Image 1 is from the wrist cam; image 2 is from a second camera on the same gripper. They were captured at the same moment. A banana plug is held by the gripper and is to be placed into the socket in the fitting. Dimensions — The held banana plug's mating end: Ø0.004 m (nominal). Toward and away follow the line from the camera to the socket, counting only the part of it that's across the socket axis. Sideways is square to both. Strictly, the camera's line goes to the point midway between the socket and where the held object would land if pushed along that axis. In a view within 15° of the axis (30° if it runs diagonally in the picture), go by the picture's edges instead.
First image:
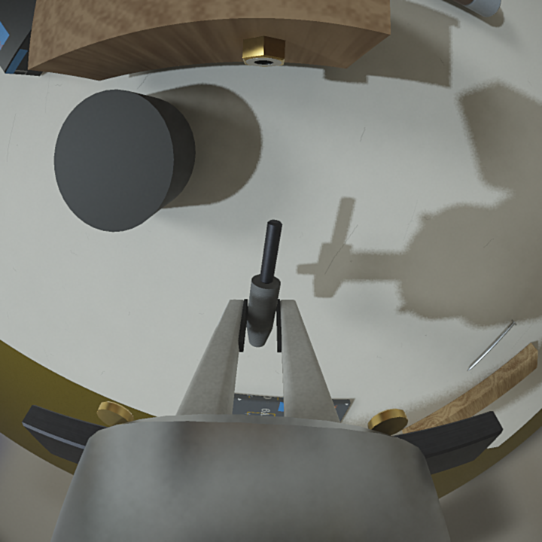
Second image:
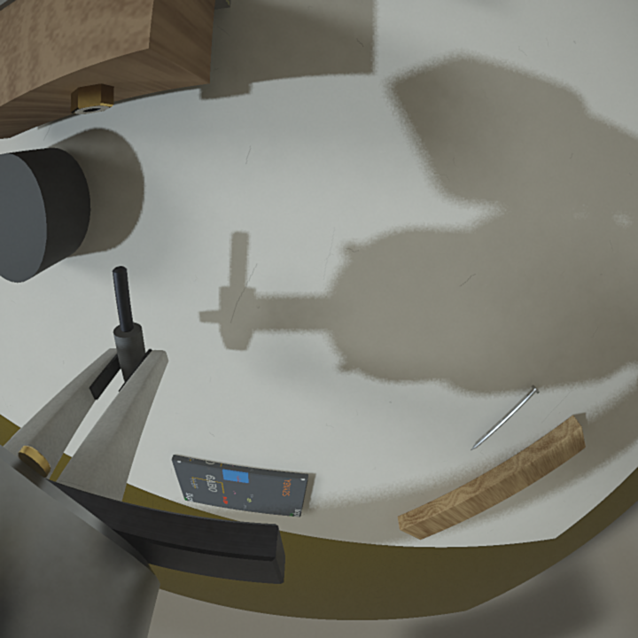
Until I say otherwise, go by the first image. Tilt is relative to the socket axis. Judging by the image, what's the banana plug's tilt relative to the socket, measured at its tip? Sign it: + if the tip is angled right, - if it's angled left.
6°
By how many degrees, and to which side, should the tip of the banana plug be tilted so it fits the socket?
6° to the left
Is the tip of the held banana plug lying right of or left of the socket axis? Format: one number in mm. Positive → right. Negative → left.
4
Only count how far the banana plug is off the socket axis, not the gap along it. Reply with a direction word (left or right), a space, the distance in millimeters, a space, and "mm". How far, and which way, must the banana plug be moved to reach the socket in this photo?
left 4 mm
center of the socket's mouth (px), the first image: (263, 62)
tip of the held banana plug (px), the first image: (275, 221)
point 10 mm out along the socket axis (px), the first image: (262, 101)
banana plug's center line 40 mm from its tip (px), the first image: (257, 338)
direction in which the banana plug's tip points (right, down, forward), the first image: [0.14, -0.88, -0.46]
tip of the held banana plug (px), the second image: (119, 267)
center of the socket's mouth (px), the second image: (91, 109)
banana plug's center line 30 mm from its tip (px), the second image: (134, 364)
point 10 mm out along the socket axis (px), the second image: (92, 149)
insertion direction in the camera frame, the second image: [0.03, -0.88, -0.47]
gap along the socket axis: 40 mm
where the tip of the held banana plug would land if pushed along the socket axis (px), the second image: (105, 106)
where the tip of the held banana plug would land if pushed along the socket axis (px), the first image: (281, 62)
